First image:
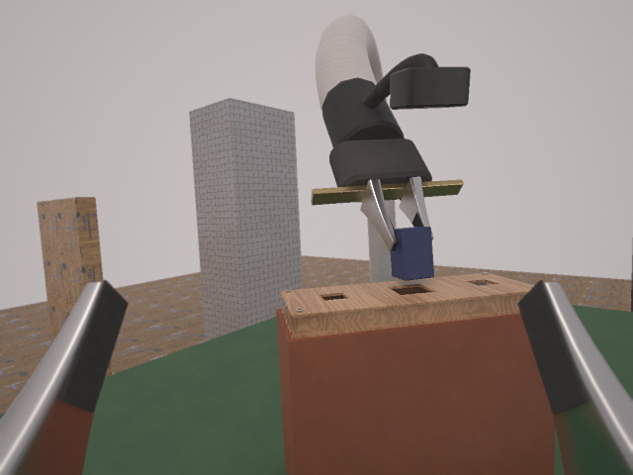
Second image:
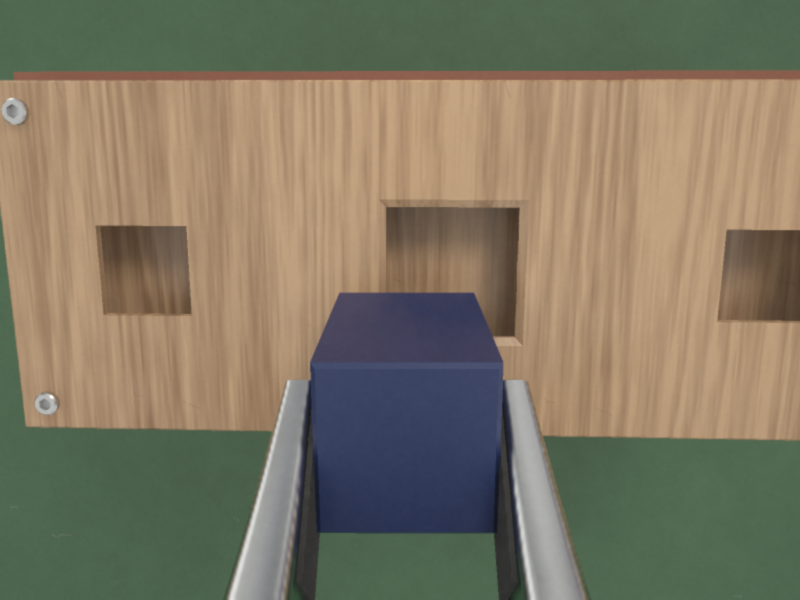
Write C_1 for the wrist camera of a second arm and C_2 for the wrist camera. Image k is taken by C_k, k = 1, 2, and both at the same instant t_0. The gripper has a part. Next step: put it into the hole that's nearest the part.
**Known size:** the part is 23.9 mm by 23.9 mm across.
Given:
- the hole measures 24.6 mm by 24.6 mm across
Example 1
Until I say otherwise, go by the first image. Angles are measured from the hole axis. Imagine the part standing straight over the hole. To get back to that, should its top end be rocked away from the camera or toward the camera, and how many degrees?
Toward the camera, 1.8 degrees.
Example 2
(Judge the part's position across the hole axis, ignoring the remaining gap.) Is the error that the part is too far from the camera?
Yes
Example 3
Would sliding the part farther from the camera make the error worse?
Yes
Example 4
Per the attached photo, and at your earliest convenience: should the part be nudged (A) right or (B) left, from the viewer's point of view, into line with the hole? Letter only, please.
B
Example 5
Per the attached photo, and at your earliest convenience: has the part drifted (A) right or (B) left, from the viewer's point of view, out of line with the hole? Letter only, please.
A
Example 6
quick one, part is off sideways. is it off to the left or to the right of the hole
to the right
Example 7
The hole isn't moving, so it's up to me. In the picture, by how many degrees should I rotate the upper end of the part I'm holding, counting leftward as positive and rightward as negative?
-2.5°
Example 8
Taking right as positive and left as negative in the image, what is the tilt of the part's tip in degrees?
2.5°
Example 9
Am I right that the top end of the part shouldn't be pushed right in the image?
No
